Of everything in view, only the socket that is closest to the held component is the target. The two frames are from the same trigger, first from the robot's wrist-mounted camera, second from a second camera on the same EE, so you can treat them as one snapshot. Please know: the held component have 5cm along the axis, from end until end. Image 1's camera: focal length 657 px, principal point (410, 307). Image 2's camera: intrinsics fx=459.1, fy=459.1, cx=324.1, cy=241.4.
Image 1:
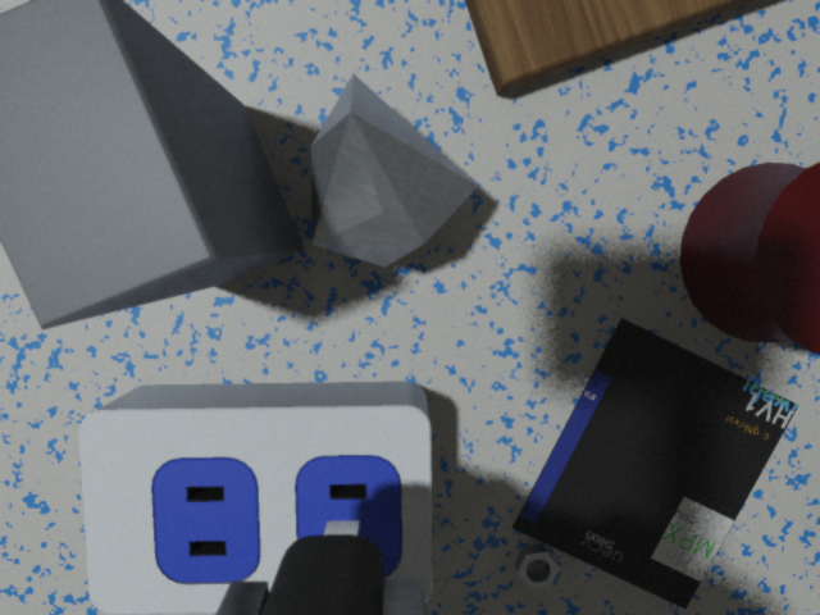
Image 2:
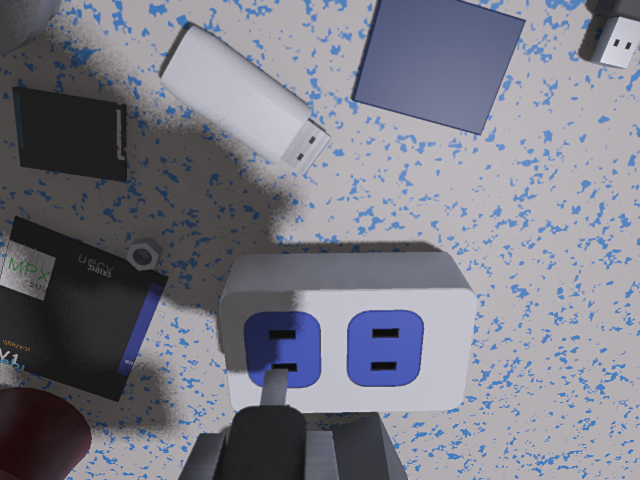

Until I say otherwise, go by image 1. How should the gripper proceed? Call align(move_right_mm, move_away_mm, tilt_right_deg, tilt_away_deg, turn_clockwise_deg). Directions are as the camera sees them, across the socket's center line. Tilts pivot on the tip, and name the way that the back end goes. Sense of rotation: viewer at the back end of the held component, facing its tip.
align(-0.4, 0.1, 0, 0, 0)
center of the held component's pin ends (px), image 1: (344, 554)
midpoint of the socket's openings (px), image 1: (348, 519)
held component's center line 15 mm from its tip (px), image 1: (337, 594)
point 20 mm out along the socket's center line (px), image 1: (340, 562)
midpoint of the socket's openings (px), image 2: (283, 351)
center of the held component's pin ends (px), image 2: (278, 388)
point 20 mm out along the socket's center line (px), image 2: (278, 396)
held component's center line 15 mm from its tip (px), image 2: (273, 430)
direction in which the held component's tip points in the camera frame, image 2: [-0.02, -0.41, 0.91]
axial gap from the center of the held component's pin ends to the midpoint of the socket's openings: 16.7 mm
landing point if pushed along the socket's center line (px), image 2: (282, 351)
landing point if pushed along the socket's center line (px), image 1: (350, 519)
